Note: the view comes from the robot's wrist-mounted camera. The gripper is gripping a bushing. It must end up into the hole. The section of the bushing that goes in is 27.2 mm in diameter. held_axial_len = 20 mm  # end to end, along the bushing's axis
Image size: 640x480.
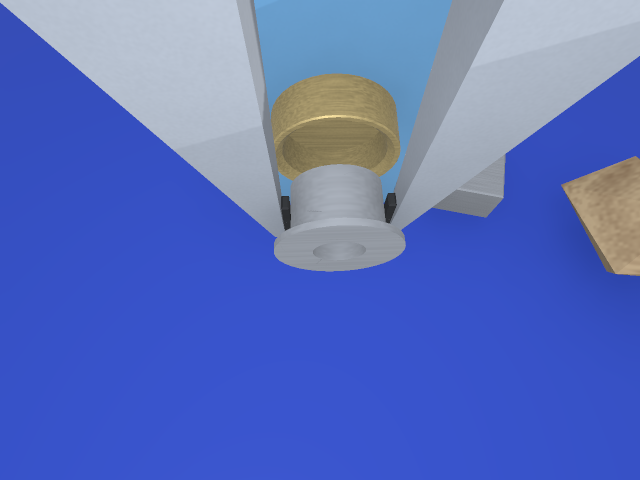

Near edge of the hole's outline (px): [333, 125]
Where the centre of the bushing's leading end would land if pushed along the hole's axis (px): [334, 160]
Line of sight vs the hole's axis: 57°

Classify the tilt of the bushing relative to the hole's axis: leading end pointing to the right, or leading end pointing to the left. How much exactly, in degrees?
1° left
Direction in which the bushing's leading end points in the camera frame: [-0.04, -0.93, 0.38]
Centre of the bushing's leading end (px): [335, 188]
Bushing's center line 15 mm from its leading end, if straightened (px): [337, 235]

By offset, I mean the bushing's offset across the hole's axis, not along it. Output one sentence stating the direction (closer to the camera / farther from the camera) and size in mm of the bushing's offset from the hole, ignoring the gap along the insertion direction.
The bushing is 1.4 mm farther from the camera.
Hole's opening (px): [334, 157]
